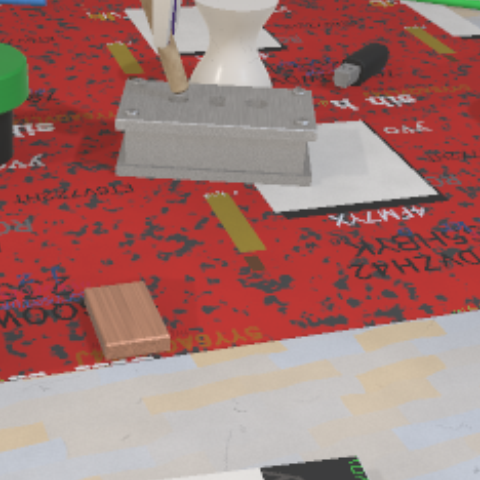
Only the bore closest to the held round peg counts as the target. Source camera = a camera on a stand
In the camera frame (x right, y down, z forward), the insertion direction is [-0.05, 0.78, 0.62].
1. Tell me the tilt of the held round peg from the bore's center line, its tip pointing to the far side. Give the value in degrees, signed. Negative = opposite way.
-4
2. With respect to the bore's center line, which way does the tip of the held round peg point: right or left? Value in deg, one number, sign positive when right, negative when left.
20
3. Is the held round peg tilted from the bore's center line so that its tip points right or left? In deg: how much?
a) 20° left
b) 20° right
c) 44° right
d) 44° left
b
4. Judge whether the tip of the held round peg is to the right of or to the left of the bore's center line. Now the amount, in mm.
1 mm right
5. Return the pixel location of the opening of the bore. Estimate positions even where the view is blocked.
(178, 99)
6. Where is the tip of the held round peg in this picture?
(181, 91)
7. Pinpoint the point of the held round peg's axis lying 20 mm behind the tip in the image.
(164, 40)
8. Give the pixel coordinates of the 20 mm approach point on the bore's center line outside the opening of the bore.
(179, 47)
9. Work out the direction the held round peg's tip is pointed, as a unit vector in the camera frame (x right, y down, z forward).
[0.29, 0.78, 0.55]
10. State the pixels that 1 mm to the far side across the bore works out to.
1.0
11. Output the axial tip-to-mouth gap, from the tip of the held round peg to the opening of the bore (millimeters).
3
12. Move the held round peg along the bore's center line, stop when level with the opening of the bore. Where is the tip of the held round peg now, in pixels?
(181, 99)
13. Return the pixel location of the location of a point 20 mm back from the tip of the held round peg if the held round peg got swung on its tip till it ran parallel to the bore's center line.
(182, 39)
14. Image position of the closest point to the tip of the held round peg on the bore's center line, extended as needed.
(178, 90)
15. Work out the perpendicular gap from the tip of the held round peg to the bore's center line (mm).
1
